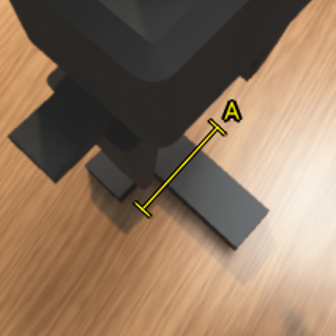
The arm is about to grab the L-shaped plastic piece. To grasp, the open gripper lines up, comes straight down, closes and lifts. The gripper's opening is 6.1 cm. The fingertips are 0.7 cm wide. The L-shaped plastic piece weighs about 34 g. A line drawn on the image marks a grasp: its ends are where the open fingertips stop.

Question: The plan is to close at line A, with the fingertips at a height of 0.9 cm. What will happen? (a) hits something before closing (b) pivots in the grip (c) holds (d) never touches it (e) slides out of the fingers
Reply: c
